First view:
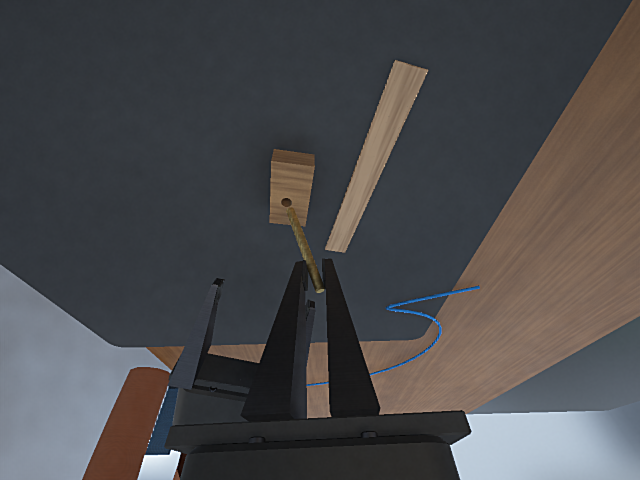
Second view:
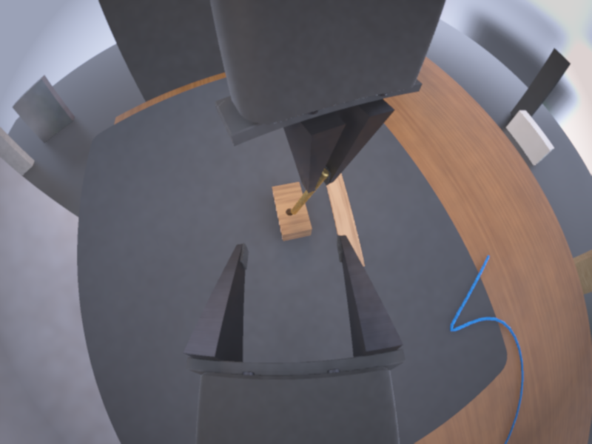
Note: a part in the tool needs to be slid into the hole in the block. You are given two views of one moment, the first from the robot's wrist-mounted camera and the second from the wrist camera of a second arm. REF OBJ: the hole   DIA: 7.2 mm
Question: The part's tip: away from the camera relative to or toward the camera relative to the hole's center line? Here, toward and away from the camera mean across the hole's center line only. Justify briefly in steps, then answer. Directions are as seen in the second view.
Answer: The second view: tip at (293, 212), hole at (289, 211)
The first view: tip at (289, 209), hole at (286, 202)
Let g be the gap along the axis, d the offset away from the second view's camera, and s the offset to the right in the second view
s ≈ 3.0 mm
In the second view it looks -0.2 mm out along the axis: 0.44 g + 0.9 d - 0.02 s = -0.2
In the first view it looks 4.2 mm out along the axis: 0.6 g - 0.79 d + 0.13 s = 4.2
Solving: g = 3.7 mm, d = -2.0 mm
Answer: Toward

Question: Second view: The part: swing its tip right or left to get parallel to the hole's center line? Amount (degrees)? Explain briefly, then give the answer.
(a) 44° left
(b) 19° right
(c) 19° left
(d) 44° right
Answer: Tip at (293, 212)
50 mm back along its center line: (318, 180)
If it were straight, that would be at (293, 178)
The difference has a component of 25.4 px right
At about 1.55 px/mm, that's 25.4 / 1.55 = 16.4 mm
Its tail end leans asin(16.4 / 50) = 19° that way, so its tip points left
Answer: b

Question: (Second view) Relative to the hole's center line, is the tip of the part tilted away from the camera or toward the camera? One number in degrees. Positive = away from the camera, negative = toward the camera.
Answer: 1
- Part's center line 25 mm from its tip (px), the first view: (300, 238)
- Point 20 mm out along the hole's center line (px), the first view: (284, 222)
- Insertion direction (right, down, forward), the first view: [-0.02, -0.71, 0.71]
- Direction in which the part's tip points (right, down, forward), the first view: [-0.33, -0.75, 0.58]
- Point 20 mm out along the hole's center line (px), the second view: (289, 200)
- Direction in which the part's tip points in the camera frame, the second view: [-0.33, 0.37, 0.87]
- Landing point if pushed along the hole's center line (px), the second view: (293, 213)
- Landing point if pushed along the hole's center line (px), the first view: (290, 206)

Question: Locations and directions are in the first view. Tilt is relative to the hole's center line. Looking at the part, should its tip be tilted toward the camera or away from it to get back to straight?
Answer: away
